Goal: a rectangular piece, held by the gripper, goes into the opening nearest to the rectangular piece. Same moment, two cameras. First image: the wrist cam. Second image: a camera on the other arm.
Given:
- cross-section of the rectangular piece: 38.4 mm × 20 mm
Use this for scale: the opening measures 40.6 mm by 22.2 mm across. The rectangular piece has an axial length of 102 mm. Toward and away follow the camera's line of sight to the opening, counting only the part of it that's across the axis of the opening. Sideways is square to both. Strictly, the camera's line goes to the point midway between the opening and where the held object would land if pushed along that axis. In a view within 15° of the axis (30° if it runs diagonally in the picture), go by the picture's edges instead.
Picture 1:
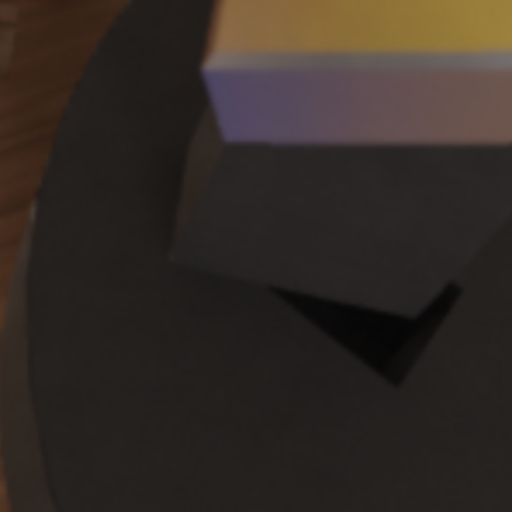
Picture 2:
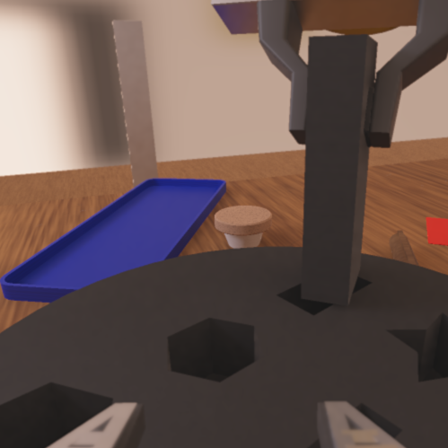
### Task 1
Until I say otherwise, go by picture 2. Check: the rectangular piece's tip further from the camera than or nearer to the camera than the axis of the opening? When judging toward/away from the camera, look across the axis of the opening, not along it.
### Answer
Further
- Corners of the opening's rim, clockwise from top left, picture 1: (264, 131), (463, 290), (397, 389), (182, 217)
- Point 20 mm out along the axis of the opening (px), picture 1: (378, 194)
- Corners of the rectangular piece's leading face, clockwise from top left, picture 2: (320, 263), (360, 269), (347, 306), (300, 298)

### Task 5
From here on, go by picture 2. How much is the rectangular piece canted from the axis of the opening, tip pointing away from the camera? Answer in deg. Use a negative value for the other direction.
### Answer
-2

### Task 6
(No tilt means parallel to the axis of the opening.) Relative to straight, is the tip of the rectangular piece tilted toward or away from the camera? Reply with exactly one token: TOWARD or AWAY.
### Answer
TOWARD

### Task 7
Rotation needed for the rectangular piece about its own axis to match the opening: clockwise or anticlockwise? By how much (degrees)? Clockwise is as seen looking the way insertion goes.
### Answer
Clockwise, 29°

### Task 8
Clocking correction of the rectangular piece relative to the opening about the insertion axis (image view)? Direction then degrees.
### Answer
CW 29 deg
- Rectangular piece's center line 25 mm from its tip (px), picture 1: (356, 150)
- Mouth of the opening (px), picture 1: (327, 256)
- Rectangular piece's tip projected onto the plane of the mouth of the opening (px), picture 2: (332, 284)
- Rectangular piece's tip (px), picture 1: (300, 233)
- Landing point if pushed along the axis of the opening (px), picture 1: (298, 236)
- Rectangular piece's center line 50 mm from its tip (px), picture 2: (338, 175)
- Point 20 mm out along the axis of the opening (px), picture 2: (327, 248)
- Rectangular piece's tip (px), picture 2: (332, 282)

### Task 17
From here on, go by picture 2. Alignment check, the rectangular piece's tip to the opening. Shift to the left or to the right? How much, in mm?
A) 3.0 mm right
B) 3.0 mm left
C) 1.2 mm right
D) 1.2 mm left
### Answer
B
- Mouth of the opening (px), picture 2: (325, 288)
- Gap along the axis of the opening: 0.9 mm

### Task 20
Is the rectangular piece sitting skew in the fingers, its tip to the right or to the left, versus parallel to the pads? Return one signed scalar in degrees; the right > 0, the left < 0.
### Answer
0
